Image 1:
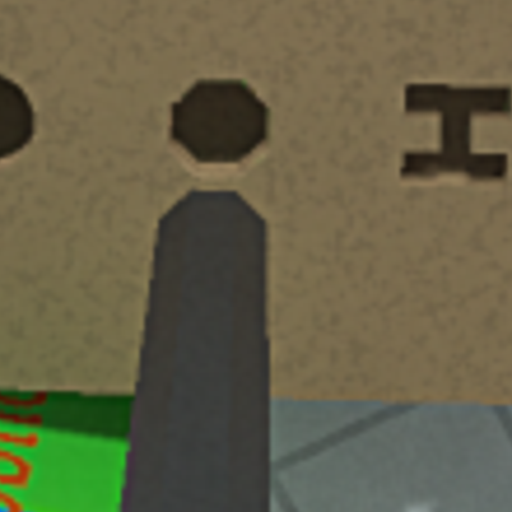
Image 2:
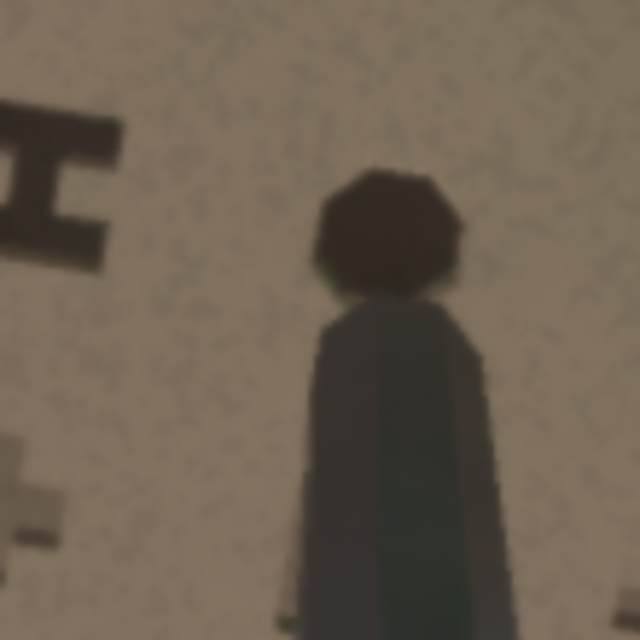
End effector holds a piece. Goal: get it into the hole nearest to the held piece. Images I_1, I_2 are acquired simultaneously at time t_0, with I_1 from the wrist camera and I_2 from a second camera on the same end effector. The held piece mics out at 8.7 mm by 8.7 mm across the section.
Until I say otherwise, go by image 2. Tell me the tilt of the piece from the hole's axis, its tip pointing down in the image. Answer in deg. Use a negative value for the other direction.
-1
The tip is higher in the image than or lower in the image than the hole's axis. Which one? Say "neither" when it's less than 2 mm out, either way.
neither
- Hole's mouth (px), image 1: (219, 129)
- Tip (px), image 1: (212, 239)
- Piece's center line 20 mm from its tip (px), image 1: (206, 336)
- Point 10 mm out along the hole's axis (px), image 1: (217, 163)
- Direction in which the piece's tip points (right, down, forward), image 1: [0.02, -0.30, 0.95]
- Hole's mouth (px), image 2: (389, 242)
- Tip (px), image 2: (395, 373)
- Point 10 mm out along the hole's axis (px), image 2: (390, 282)
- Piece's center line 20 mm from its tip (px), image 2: (399, 494)
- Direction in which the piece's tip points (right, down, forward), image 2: [-0.03, -0.18, 0.98]
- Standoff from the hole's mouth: 29.6 mm
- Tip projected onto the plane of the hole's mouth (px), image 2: (390, 244)
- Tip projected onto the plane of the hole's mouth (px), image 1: (218, 128)
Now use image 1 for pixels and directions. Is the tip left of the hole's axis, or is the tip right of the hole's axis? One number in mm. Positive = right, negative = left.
-0.1
